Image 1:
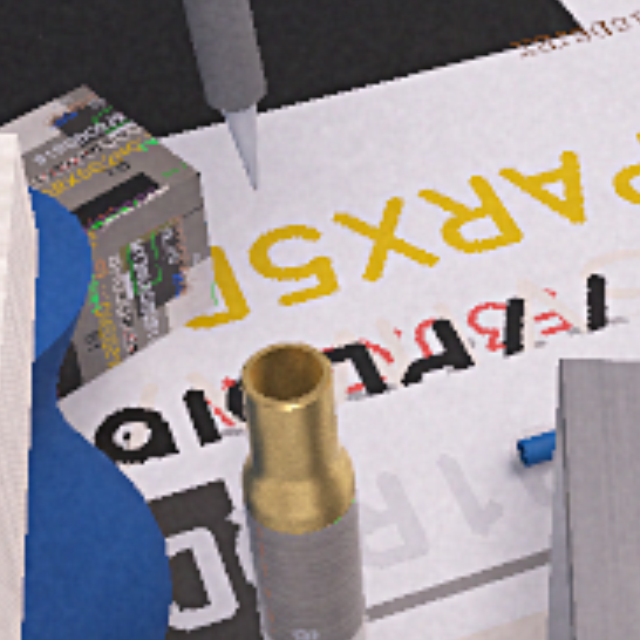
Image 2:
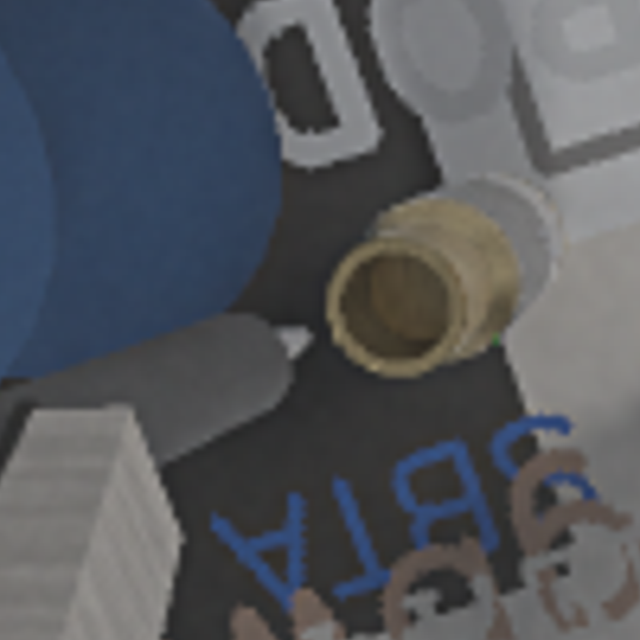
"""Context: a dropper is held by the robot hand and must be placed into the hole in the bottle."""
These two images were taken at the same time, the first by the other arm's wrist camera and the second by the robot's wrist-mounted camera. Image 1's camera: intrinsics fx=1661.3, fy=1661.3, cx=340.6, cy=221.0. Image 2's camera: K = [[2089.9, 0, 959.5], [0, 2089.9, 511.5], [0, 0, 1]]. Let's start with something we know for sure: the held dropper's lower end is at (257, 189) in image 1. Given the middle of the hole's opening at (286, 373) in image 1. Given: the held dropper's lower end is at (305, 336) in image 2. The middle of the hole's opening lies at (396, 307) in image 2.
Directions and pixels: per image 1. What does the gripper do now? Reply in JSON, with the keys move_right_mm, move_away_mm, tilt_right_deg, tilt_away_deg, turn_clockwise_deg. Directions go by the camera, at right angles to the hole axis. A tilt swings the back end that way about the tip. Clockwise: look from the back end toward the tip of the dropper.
{"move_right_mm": 1.3, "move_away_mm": -2.0, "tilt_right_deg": 5, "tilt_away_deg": 0, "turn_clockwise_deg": 0}
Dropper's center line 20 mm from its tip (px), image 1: (234, 86)
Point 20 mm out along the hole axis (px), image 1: (276, 288)
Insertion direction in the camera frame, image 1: [0.06, 0.75, 0.65]
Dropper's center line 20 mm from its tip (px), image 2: (235, 366)
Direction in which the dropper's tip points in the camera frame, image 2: [0.00, -0.21, 0.98]
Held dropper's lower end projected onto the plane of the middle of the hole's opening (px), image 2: (382, 290)
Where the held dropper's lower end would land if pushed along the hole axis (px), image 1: (278, 365)

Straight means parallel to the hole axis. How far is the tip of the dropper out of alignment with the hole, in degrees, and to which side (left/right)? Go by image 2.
5 degrees, right

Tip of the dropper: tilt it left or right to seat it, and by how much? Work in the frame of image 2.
Left by 5°

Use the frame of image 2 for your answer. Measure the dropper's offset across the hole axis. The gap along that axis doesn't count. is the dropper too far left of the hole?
yes
